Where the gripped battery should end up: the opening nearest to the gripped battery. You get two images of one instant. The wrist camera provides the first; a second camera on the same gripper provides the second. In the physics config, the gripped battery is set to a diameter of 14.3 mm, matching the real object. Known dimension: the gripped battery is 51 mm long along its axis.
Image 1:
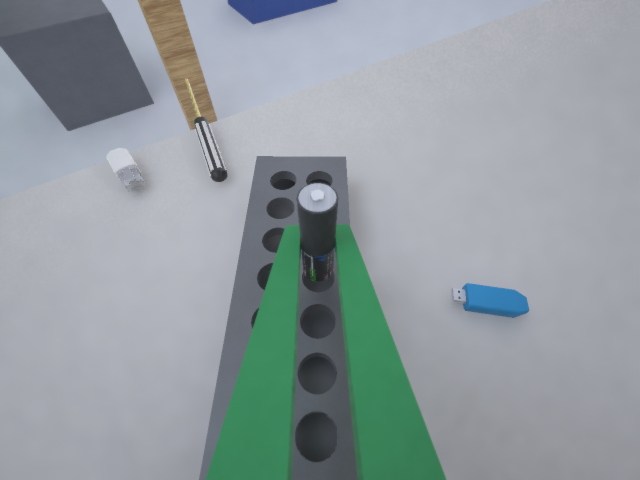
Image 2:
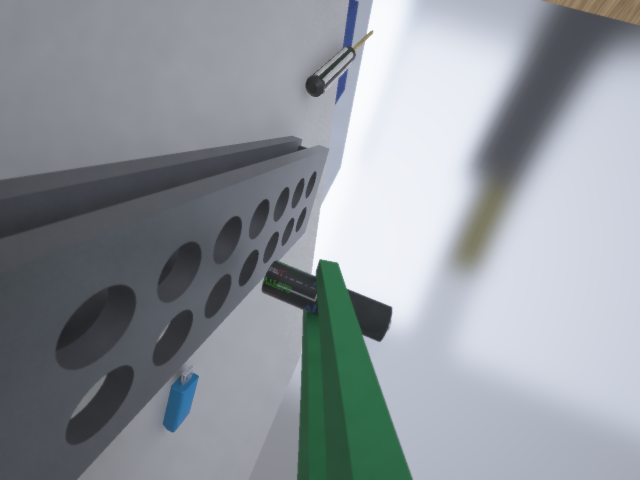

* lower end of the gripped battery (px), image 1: (318, 268)
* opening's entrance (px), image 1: (318, 277)
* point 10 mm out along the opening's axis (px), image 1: (318, 267)
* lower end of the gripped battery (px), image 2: (269, 276)
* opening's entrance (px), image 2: (249, 267)
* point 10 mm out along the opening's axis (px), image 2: (271, 277)
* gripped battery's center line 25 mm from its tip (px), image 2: (326, 299)
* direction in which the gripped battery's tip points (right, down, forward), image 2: [-0.92, -0.36, 0.13]
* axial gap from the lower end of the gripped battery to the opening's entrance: 9 mm
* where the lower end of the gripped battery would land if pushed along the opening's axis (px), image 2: (249, 267)
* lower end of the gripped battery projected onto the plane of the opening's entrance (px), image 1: (318, 277)
